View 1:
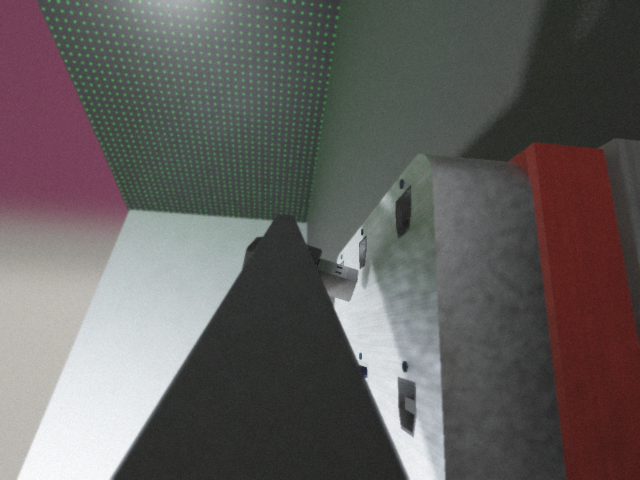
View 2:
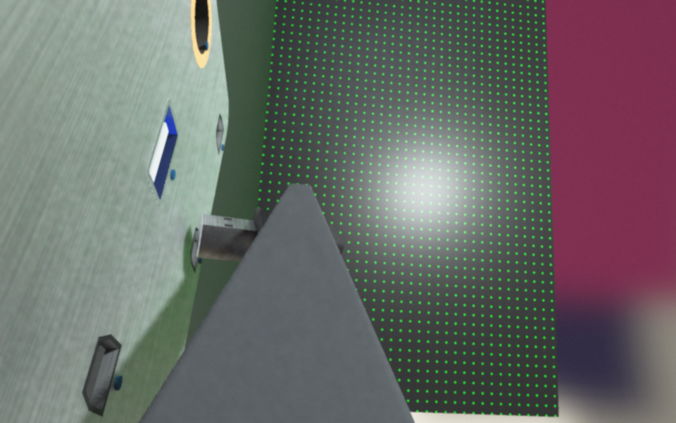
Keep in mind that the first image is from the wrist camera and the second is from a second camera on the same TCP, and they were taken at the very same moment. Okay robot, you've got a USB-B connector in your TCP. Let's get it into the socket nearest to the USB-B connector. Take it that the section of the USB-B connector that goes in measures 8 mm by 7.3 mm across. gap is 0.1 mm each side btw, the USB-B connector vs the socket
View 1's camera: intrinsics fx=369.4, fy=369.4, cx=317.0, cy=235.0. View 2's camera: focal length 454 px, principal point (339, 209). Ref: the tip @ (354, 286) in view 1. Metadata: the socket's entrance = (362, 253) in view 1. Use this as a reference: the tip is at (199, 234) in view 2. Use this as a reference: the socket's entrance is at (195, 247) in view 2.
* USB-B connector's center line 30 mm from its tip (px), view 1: (255, 256)
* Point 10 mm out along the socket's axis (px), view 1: (329, 250)
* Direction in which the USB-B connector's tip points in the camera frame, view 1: [0.95, 0.29, -0.06]
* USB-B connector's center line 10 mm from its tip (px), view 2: (244, 239)
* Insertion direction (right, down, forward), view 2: [-0.99, -0.07, -0.09]
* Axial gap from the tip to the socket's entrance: 2.6 mm
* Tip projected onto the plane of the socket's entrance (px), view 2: (186, 233)
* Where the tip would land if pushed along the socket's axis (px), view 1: (363, 287)

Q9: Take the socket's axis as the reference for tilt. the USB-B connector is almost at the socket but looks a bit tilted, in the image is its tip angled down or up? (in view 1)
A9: its tip is angled down.

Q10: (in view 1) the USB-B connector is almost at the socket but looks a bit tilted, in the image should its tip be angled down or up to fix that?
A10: its tip should be angled up.

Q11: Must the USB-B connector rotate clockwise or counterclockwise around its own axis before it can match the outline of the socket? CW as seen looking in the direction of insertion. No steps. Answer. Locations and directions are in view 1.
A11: Counterclockwise

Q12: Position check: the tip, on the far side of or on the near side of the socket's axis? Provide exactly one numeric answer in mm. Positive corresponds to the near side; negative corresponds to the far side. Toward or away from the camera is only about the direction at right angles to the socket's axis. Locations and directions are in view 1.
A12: 3.8

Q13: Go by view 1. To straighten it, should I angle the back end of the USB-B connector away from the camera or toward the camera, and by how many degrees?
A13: Toward the camera, 7.5 degrees

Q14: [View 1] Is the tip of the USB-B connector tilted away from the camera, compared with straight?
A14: No

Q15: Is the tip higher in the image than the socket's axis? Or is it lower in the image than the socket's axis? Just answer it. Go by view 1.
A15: Lower

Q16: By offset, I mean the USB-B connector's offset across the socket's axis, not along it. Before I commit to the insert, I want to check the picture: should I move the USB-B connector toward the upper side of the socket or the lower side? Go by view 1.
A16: Move it toward the upper side in the picture.
